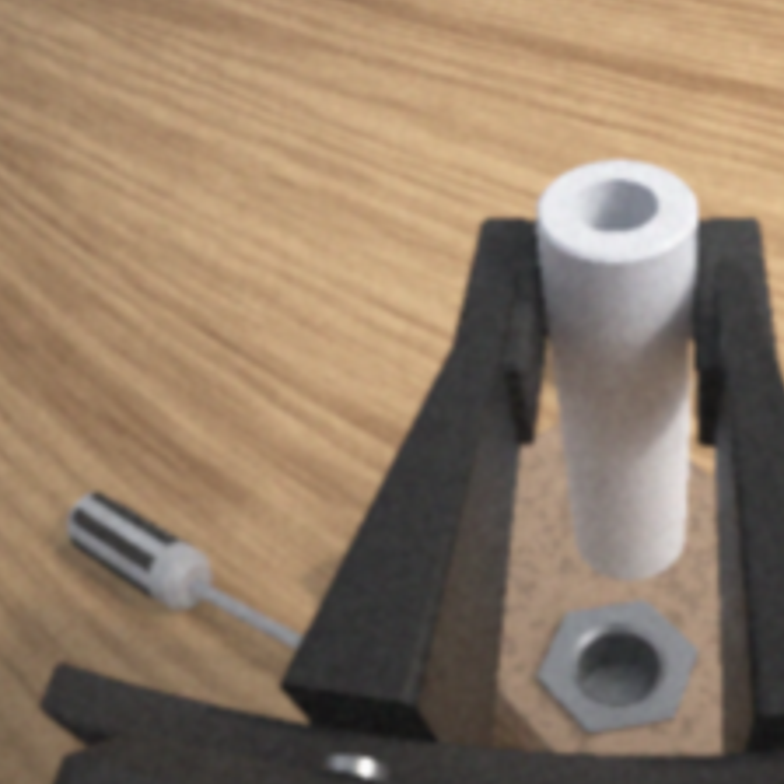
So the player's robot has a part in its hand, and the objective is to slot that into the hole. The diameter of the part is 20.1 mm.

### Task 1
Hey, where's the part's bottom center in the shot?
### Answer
[629, 534]
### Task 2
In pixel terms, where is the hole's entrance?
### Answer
[618, 664]
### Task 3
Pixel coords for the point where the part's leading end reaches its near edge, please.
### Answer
[632, 580]
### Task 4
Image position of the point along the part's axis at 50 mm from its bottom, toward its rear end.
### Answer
[622, 358]
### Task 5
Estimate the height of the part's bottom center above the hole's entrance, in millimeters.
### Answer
67.5 mm
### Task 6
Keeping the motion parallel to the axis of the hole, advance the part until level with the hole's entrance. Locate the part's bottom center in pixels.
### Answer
[635, 669]
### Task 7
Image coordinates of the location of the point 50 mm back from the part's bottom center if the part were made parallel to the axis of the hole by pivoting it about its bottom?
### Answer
[622, 358]
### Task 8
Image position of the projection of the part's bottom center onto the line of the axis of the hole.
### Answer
[607, 527]
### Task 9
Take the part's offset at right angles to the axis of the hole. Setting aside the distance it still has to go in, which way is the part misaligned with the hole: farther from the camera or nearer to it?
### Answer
Nearer
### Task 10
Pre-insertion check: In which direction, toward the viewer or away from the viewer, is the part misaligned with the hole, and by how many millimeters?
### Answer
Toward the viewer, 1.7 mm
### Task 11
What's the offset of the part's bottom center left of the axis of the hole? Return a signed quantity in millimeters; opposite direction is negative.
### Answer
-4.0
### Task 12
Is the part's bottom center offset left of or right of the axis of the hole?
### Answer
Right
